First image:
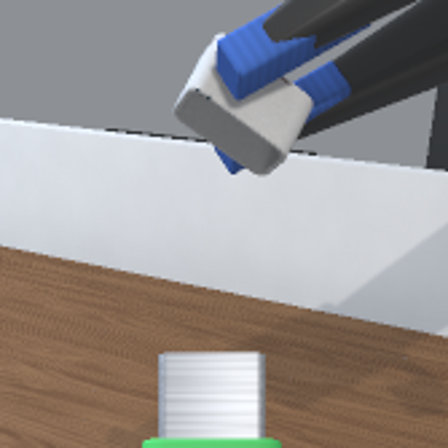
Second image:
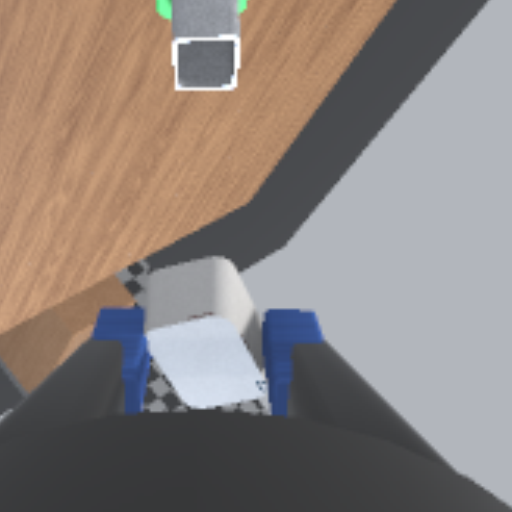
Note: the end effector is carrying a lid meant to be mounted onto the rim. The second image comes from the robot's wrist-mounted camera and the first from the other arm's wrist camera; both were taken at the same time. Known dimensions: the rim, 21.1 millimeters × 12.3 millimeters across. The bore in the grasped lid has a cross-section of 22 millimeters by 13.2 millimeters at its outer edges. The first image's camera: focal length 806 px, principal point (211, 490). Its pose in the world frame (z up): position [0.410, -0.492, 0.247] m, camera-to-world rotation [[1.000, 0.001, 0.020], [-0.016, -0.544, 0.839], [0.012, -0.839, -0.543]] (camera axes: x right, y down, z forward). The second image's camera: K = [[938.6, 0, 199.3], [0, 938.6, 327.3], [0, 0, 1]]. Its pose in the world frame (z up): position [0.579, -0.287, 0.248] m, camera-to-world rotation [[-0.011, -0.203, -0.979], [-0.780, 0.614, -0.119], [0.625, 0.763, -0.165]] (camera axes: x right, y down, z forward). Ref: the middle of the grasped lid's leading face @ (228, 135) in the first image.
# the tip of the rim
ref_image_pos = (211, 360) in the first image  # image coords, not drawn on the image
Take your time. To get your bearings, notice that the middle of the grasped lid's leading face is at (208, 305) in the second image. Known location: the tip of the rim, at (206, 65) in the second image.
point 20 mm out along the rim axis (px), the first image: (211, 263)
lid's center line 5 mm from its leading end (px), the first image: (239, 115)
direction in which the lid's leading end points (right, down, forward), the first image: [-0.44, 0.89, -0.11]
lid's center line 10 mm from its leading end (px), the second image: (207, 350)
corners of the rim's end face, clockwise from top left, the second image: (173, 38), (241, 35), (235, 89), (174, 91)
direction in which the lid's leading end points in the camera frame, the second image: [0.02, -0.79, 0.62]
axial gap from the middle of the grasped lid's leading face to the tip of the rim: 47.9 mm
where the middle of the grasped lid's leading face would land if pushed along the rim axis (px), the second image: (196, 56)
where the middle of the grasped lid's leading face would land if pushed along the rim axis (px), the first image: (229, 362)

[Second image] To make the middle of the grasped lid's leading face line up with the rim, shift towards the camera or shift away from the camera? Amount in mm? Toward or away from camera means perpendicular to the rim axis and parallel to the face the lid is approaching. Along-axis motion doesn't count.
3.6 mm away

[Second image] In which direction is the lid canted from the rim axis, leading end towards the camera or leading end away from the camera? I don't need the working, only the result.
away

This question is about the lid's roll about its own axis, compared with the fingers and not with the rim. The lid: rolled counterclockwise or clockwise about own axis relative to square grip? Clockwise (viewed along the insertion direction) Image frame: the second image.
counterclockwise

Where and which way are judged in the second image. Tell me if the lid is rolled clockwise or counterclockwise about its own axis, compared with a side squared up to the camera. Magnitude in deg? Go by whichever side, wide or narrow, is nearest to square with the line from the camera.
21° counterclockwise

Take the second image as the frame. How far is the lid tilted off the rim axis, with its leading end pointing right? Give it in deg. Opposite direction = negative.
3

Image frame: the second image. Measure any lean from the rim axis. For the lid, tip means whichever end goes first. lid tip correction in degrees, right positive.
-3

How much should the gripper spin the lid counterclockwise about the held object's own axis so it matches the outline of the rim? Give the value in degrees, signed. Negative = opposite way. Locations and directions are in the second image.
-21

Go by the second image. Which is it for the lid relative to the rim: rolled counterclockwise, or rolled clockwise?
counterclockwise

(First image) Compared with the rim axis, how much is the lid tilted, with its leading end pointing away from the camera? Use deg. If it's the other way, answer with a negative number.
-4

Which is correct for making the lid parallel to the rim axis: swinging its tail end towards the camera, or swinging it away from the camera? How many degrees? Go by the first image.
4° towards
